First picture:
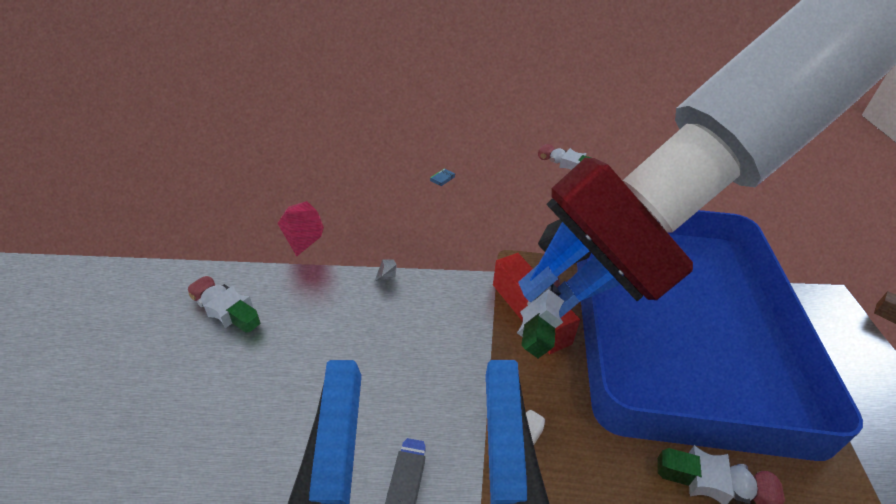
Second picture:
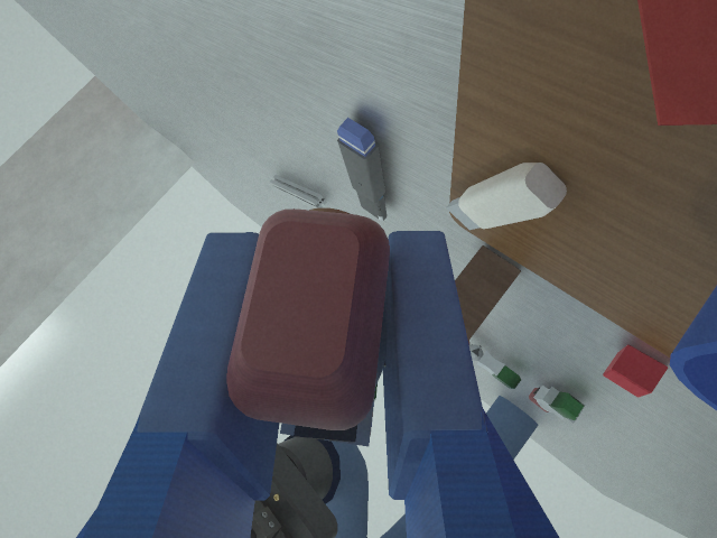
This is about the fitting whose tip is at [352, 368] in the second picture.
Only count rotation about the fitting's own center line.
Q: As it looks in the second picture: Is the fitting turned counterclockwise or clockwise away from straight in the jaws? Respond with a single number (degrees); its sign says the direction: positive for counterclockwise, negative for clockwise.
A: -7.7
